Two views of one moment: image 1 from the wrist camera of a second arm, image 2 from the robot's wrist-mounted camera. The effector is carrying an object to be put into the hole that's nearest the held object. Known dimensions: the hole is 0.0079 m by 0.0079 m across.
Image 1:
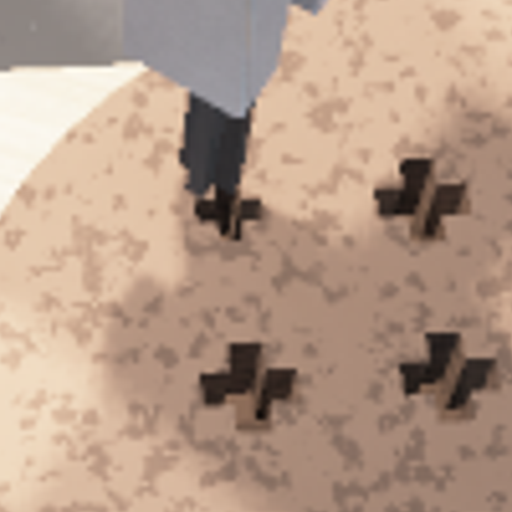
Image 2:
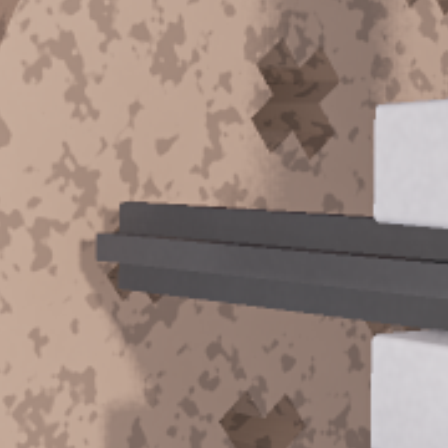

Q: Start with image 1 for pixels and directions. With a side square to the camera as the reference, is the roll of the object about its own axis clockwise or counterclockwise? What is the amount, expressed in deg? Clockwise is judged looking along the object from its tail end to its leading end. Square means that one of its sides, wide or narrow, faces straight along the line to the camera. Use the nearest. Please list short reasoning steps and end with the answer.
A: Across its leading end, its midline runs from (186, 161) to (232, 187)
Square to the camera, that would run from (182, 170) to (236, 178)
So it's rolled about 24° clockwise
Final answer: 24 degrees clockwise
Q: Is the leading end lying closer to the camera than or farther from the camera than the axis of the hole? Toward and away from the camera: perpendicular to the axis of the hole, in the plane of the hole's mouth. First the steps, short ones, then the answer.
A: Image 1: leading end at (209, 174), hole at (229, 210)
Image 2: leading end at (125, 244), hole at (143, 258)
Let g be the gap along the axis, d the offset away from image 1's camera, and s the offset to the right in image 1
s ≈ -3.0 mm
In image 1 it looks 3.7 mm out along the axis: 0.48 g + 0.87 d + 0.01 s = 3.7
In image 2 it looks -1.6 mm out along the axis: 0.64 g - 0.39 d + 0.66 s = -1.6
Solving: g = 2.4 mm, d = 3.0 mm
Final answer: Farther
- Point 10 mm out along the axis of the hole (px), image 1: (237, 168)
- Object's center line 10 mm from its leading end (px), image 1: (216, 130)
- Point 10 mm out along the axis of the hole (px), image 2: (221, 268)
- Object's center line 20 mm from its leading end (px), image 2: (293, 260)
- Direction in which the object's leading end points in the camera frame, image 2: [-0.53, 0.01, 0.85]
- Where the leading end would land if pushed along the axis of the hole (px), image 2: (107, 242)
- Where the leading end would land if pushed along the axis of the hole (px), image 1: (207, 184)
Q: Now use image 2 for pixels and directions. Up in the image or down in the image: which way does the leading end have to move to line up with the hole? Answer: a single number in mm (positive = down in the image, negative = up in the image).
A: +1.0
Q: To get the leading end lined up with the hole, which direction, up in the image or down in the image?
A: Down
